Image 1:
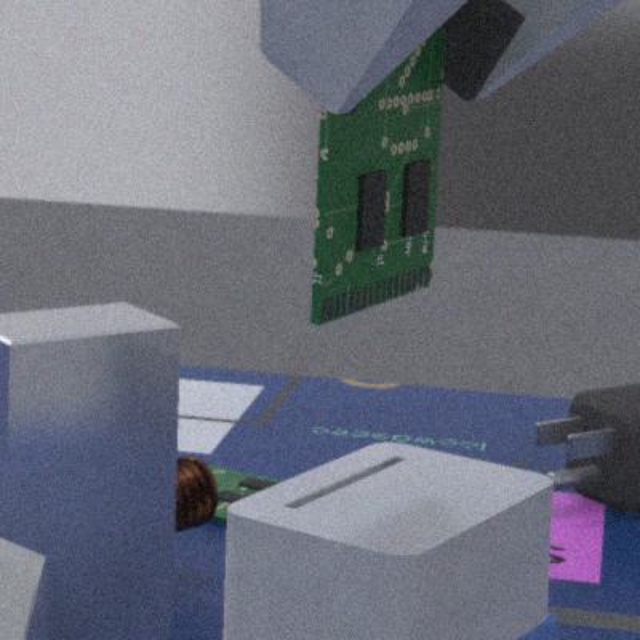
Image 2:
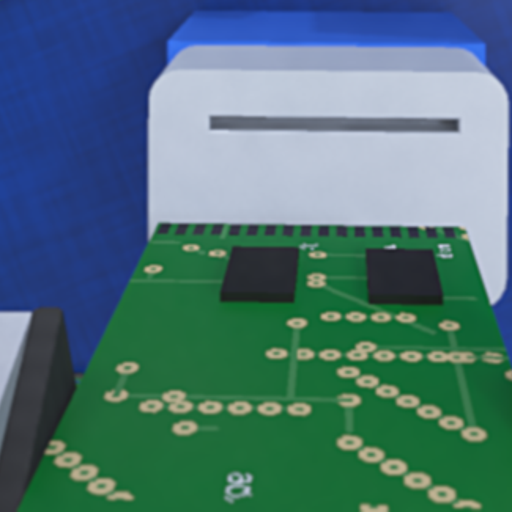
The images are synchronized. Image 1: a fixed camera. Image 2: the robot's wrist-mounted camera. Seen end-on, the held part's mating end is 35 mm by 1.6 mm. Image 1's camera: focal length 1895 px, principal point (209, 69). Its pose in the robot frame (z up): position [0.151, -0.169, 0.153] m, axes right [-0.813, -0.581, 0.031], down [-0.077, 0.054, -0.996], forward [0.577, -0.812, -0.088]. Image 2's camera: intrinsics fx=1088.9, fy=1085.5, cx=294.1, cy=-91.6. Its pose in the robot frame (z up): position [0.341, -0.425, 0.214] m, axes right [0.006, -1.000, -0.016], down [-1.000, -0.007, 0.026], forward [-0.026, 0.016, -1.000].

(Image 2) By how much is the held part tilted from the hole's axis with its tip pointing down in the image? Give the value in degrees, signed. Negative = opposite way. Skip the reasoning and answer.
-2
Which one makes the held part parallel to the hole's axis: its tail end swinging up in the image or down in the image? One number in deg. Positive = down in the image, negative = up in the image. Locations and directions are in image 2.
-2
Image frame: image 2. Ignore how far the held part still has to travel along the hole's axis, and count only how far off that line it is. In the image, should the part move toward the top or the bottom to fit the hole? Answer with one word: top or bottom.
top
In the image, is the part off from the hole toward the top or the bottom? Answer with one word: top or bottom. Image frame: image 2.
bottom
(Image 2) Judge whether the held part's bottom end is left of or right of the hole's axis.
left
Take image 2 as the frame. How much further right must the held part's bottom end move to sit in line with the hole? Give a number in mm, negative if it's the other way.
3.3
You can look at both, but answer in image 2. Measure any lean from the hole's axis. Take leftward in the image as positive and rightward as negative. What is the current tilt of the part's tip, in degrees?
-2°
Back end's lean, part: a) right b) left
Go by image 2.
b
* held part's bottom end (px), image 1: (373, 304)
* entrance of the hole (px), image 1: (348, 480)
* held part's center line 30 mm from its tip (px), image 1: (383, 116)
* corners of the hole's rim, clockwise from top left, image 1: (282, 505), (397, 455), (408, 457), (294, 508)
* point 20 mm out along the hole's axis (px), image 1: (353, 359)
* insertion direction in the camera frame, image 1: [-0.03, 1.00, 0.09]
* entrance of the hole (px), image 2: (334, 124)
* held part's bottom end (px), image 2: (310, 230)
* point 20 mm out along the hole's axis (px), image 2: (337, 161)
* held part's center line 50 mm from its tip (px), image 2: (291, 484)
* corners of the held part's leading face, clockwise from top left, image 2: (158, 221), (465, 226), (464, 239), (158, 235)
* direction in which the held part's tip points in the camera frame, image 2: [0.04, -0.05, 1.00]
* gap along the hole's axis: 30.4 mm
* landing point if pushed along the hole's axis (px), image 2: (311, 162)
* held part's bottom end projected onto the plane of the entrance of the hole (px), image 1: (366, 492)
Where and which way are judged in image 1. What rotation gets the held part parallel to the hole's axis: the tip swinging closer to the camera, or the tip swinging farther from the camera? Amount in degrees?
closer, 2°
